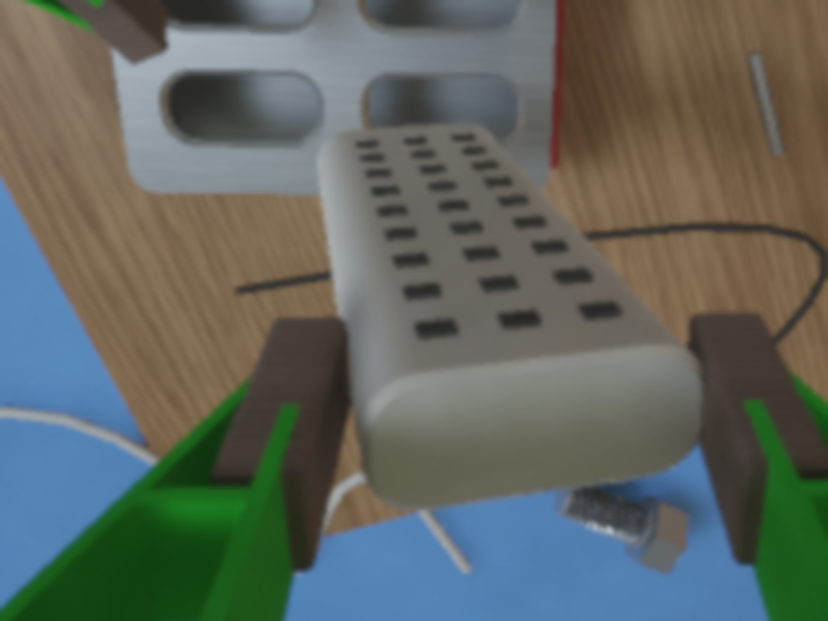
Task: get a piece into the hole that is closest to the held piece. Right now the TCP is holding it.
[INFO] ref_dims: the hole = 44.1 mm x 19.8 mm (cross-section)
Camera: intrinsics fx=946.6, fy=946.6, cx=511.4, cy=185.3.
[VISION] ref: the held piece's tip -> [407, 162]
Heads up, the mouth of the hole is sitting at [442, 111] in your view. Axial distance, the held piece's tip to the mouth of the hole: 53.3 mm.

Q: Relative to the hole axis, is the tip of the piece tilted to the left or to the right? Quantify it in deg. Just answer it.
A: Left, 11 deg
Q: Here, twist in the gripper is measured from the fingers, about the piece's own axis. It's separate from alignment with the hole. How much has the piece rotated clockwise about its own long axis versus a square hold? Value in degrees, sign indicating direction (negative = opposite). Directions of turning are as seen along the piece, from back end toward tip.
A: -1
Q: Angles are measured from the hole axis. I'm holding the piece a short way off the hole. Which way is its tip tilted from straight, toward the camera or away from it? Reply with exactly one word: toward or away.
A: away
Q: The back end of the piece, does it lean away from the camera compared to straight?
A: No
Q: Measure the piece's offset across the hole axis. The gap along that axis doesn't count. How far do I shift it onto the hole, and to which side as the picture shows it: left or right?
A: 6.3 mm to the right
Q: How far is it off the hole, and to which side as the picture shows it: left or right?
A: 6.3 mm to the left
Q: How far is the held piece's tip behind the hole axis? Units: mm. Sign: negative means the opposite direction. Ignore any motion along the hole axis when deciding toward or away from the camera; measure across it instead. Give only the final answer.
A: -2.5
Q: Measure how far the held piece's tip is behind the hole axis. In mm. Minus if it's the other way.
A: -2.5
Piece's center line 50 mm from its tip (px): [441, 229]
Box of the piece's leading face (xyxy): [322, 126, 489, 198]
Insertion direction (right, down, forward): [-0.02, -0.37, 0.93]
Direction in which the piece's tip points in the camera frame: [-0.23, -0.28, 0.93]
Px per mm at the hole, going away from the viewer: 3.3
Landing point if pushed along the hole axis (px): [423, 99]
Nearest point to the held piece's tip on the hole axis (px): [431, 177]
